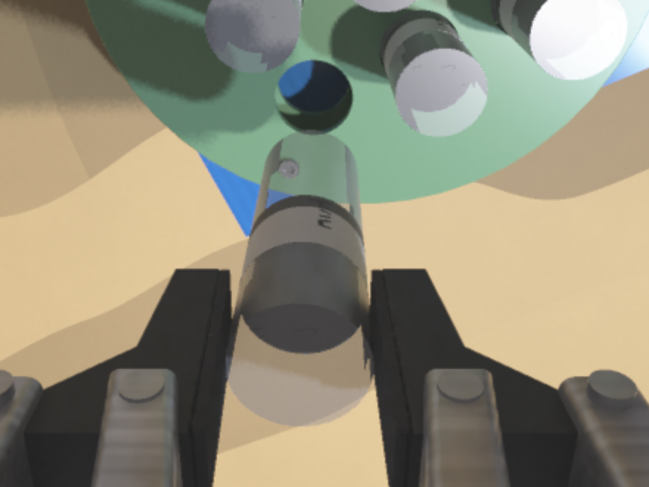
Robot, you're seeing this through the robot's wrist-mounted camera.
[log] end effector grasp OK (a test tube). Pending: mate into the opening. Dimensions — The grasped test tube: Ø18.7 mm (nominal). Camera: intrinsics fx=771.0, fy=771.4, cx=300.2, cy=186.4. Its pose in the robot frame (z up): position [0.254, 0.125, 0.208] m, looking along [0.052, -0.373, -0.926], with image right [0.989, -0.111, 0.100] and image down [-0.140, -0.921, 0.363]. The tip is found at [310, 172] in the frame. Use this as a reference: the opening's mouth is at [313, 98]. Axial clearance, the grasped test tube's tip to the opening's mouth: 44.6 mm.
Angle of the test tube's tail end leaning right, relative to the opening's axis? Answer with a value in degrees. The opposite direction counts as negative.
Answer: -1
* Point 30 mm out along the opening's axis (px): [314, 141]
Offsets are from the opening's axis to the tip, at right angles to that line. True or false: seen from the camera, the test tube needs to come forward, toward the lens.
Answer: True
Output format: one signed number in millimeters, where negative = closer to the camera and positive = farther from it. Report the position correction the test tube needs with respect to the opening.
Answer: -1.0
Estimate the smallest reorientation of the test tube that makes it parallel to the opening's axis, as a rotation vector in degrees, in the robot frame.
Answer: [1, 1, 0]
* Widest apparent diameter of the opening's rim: 78 px
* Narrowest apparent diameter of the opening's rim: 75 px
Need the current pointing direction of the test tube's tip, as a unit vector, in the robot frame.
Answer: [0.14, 0.03, -0.99]
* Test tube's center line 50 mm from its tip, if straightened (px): [310, 313]
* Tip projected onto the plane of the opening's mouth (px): [311, 102]
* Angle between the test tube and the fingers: 2°
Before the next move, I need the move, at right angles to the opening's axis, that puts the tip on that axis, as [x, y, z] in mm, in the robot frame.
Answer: [0.8, 1.0, 0.1]
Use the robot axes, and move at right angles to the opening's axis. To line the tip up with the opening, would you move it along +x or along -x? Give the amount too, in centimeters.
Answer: +x, 0.08 cm
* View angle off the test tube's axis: 23°
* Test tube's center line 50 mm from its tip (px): [302, 309]
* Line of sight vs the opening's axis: 18°
